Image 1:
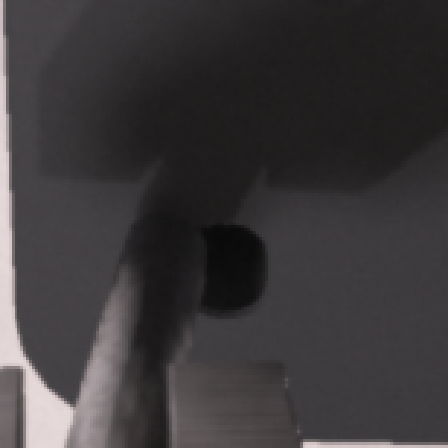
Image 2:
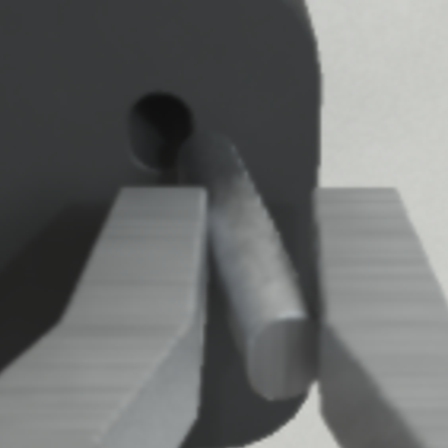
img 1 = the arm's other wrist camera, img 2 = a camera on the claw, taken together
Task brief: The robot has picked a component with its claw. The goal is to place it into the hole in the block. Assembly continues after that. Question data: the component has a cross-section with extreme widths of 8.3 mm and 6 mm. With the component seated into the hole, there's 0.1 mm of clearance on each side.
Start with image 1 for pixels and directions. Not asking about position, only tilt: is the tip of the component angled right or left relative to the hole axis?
Right
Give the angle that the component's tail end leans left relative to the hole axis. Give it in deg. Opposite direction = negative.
+10
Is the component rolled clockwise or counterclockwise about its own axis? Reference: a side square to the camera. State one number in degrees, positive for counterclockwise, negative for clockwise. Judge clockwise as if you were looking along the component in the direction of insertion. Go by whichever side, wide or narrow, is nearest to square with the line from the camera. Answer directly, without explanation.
+11
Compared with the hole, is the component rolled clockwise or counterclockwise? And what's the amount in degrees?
Clockwise, 1°
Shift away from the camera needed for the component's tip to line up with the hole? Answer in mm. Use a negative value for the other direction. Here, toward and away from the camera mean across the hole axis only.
+3
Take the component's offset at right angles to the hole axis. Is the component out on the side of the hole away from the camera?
No
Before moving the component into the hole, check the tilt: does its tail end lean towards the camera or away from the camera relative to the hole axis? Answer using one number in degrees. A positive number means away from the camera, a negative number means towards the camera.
0
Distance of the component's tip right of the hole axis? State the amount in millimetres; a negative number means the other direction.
-4
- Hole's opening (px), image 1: (225, 272)
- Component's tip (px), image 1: (166, 255)
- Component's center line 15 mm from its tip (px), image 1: (122, 423)
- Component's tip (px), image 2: (206, 166)
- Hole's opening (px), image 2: (160, 133)
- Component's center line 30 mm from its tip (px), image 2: (281, 344)
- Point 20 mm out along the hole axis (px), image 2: (155, 238)
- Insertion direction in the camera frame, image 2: [-0.06, -0.53, 0.84]
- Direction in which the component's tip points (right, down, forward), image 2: [-0.23, -0.52, 0.82]
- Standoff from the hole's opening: 2 mm
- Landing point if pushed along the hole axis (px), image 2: (206, 159)
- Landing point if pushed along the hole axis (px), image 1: (166, 239)
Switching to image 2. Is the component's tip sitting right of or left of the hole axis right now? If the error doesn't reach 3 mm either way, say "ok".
Right
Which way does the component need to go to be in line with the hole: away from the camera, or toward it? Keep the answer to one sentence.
It needs to go toward the camera.
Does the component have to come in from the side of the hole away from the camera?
Yes
